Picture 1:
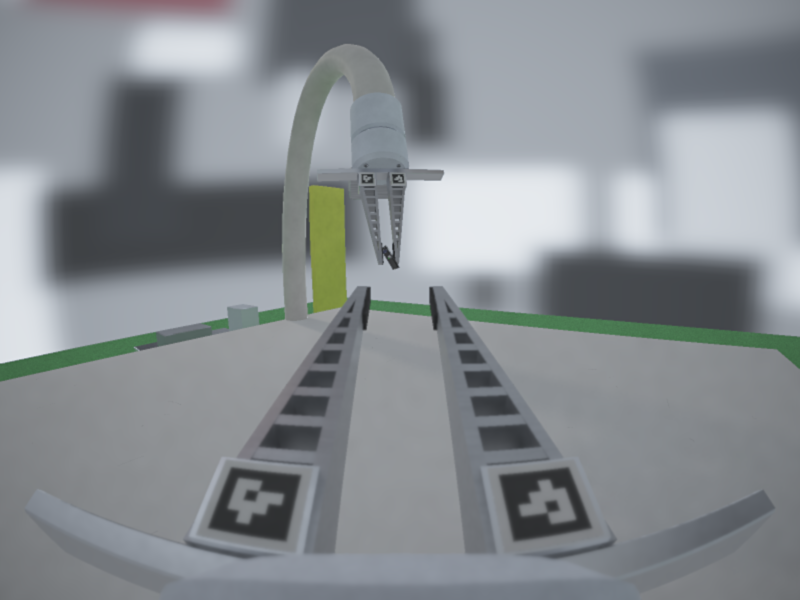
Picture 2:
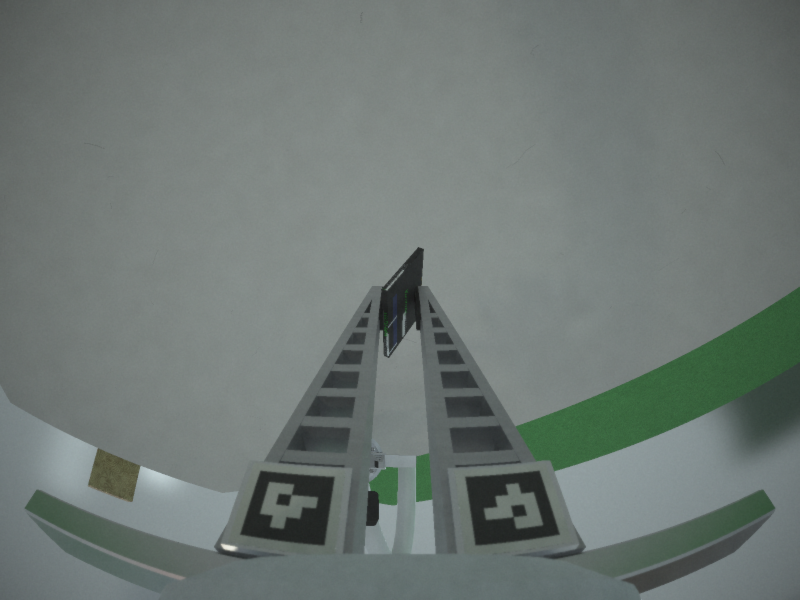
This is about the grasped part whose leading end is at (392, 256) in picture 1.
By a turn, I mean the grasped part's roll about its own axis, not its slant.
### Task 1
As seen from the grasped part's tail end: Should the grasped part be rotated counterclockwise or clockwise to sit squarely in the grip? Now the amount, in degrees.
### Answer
counterclockwise, 29 deg

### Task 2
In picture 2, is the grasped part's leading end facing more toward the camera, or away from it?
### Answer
away
